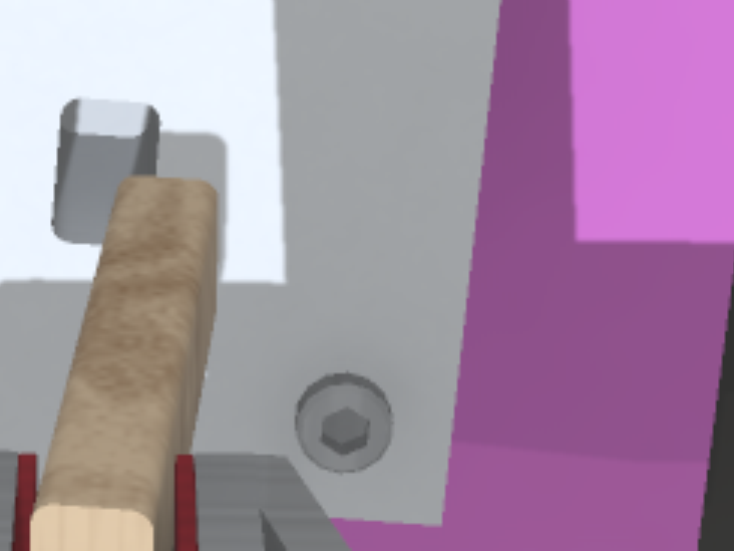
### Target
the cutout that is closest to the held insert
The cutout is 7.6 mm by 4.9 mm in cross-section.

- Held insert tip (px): [166, 251]
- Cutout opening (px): [105, 173]
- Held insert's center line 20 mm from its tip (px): [114, 490]
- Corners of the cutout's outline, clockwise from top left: [62, 96], [162, 104], [148, 249], [49, 241]
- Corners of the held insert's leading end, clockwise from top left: [116, 174], [218, 180], [216, 328], [115, 321]
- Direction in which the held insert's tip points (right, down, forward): [0.12, -0.24, 0.96]
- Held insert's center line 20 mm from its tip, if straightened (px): [172, 472]
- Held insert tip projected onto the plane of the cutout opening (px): [163, 151]
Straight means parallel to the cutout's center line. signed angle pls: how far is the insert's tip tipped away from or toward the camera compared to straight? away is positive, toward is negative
-2.4°
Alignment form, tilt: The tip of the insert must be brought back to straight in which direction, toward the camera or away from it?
The tip must be brought back 2.4° away from the camera.
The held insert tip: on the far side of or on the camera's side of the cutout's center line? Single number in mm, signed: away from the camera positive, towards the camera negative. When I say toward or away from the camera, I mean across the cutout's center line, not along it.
-1.1
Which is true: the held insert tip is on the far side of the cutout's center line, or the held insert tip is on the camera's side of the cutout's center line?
Camera's side
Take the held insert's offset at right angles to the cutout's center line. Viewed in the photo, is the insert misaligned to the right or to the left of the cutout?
Right
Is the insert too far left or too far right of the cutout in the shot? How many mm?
Right, 2.9 mm
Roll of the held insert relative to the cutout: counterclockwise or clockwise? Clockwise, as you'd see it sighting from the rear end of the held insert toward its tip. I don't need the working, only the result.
Counterclockwise
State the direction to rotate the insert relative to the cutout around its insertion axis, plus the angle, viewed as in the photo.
clockwise, 4.1°
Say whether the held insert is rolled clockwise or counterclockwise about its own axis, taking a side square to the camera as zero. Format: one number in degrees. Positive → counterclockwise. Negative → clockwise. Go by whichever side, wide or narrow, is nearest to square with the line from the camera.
10.5
